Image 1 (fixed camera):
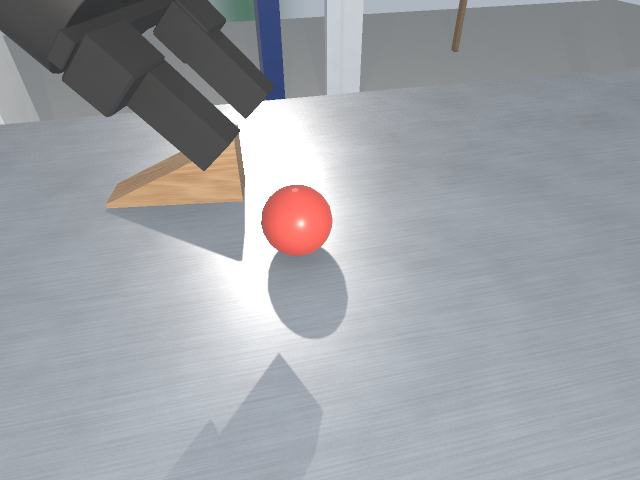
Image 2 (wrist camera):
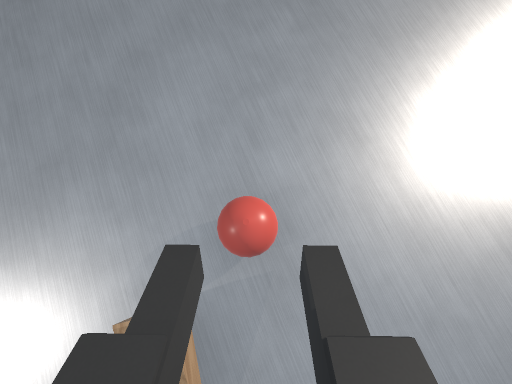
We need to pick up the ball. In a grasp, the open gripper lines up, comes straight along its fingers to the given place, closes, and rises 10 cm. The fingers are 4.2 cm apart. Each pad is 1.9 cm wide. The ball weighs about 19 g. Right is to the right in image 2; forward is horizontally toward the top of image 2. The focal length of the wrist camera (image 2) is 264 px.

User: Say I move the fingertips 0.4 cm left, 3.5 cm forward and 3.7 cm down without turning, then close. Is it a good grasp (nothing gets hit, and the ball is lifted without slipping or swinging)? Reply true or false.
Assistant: false

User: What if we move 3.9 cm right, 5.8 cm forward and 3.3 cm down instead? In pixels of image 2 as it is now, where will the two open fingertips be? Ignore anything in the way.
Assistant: (282, 160) and (353, 160)

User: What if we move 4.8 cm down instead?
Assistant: (219, 260) and (289, 261)

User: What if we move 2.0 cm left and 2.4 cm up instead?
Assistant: (128, 261) and (252, 261)

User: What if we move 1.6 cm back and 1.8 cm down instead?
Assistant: (208, 296) and (296, 296)
